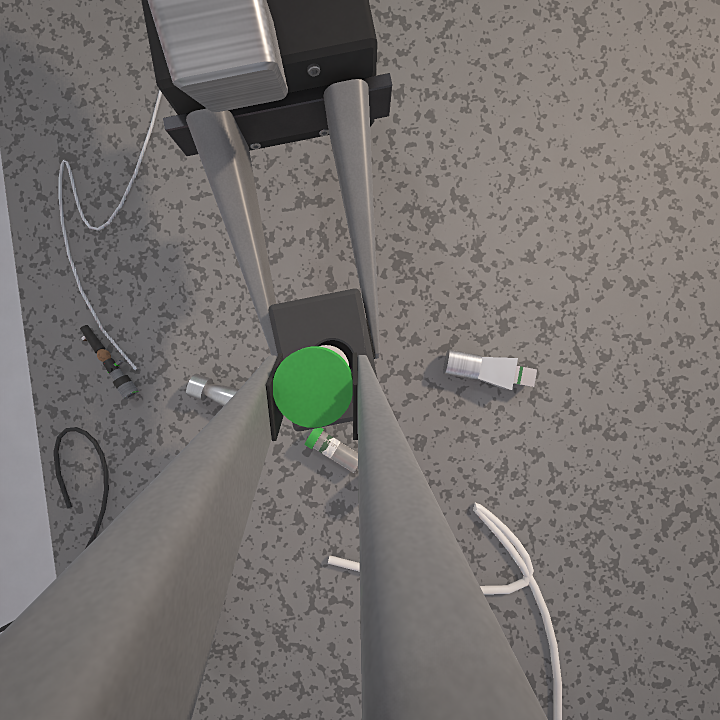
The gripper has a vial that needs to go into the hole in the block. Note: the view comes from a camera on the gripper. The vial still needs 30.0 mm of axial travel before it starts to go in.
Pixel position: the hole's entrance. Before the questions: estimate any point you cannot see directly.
(332, 361)

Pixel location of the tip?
(326, 367)

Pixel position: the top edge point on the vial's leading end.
(326, 347)

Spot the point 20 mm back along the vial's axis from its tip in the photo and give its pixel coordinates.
(321, 375)

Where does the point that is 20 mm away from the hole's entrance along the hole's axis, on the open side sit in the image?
(328, 366)

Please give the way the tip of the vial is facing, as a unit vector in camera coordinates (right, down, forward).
[-0.01, -0.08, 1.00]

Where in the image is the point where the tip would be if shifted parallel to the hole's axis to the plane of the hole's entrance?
(332, 359)

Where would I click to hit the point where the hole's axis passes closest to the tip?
(326, 370)

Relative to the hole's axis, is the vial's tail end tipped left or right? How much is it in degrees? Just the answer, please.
0.0 deg

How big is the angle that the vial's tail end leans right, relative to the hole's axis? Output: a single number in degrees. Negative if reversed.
0.0

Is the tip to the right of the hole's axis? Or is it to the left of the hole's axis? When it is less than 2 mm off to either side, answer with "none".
none

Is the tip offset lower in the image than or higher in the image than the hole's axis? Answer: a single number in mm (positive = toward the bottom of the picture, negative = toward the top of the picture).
-1
